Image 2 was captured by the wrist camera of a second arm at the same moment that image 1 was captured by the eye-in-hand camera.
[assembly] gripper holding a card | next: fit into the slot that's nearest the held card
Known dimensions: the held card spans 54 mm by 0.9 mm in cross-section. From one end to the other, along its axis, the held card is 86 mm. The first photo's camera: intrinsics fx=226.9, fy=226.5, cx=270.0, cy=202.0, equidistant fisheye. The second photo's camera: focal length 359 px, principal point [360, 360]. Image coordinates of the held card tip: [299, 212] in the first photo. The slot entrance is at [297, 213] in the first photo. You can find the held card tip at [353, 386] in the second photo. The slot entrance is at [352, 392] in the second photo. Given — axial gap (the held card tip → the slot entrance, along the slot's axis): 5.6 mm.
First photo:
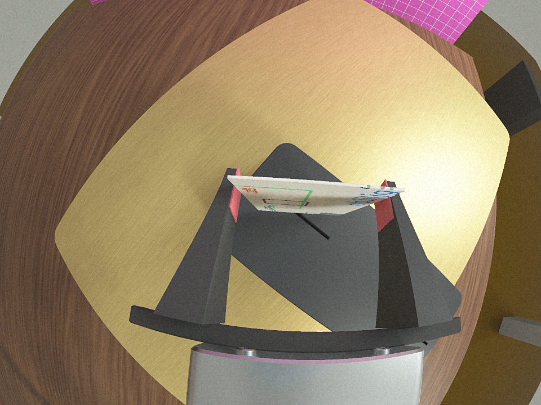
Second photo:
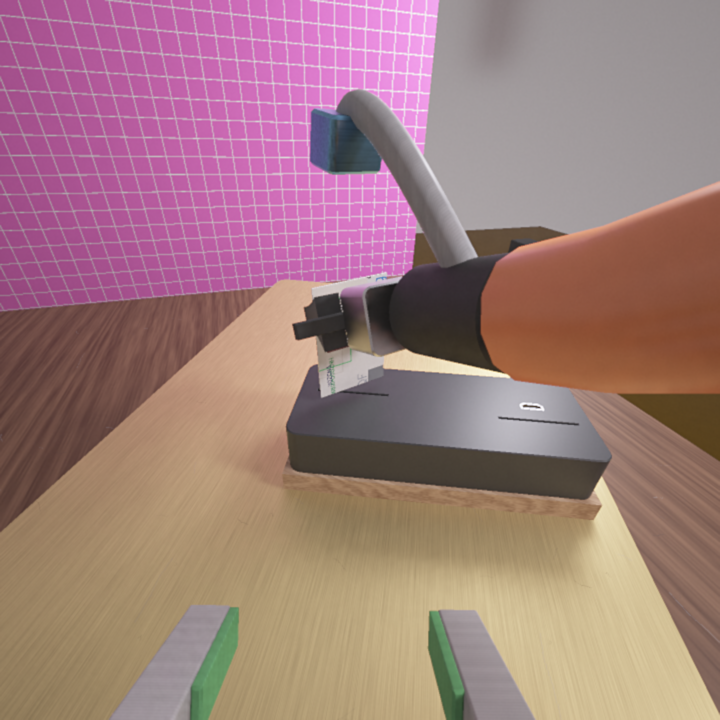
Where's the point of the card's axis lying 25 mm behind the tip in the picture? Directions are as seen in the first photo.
[302, 207]

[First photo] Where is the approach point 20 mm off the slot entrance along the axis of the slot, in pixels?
[301, 209]

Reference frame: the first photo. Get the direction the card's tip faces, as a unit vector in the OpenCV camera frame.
[0.05, 0.14, 0.99]

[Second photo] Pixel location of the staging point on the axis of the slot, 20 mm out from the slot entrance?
[353, 371]

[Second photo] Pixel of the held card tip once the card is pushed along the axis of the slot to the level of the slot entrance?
[353, 392]

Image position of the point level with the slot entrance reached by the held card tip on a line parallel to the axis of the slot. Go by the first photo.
[298, 213]

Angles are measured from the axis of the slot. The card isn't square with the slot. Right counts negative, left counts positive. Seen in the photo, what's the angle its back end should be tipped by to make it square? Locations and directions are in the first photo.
-3°

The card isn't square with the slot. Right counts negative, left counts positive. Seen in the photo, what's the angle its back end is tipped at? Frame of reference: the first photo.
3°

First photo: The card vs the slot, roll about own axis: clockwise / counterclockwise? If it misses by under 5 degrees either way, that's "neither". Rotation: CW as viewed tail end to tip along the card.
Counterclockwise

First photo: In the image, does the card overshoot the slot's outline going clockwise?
No.

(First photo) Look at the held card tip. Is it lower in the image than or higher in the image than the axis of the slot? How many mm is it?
0.1 mm higher

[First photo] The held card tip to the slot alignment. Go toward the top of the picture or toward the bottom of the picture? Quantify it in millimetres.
0.1 mm down
